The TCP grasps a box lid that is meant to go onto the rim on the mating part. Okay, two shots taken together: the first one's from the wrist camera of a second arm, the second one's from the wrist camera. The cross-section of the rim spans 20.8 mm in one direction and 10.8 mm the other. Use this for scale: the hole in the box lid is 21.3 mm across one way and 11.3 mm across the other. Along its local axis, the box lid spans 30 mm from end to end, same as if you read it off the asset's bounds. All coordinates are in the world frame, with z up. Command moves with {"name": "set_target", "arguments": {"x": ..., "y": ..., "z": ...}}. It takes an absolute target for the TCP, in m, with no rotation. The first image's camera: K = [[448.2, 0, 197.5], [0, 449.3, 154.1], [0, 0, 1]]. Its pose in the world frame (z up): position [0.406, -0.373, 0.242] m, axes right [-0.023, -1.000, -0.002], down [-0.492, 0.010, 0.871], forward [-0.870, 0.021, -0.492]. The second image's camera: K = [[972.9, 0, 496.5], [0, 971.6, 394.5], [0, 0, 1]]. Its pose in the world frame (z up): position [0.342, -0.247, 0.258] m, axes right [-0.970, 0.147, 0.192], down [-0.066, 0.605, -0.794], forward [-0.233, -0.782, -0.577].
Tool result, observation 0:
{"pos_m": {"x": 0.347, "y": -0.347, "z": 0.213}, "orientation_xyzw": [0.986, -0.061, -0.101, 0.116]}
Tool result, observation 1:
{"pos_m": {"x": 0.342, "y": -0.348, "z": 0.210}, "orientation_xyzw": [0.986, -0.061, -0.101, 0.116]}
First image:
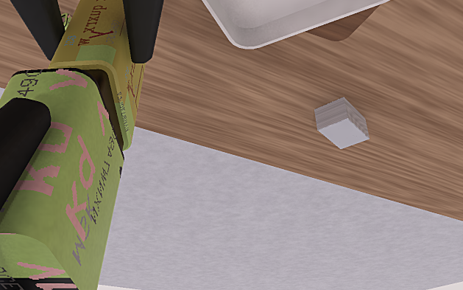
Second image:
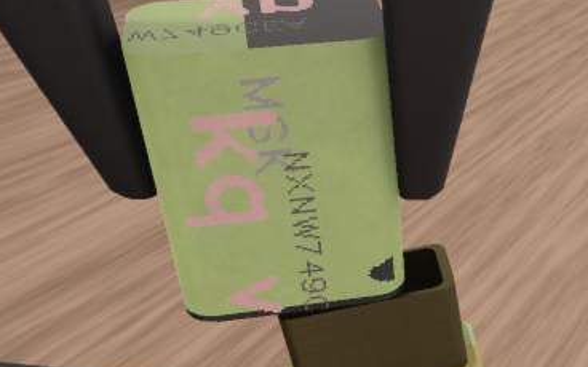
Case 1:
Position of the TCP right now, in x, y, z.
{"x": 0.342, "y": -0.348, "z": 0.210}
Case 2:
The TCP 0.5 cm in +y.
{"name": "set_target", "arguments": {"x": 0.342, "y": -0.343, "z": 0.210}}
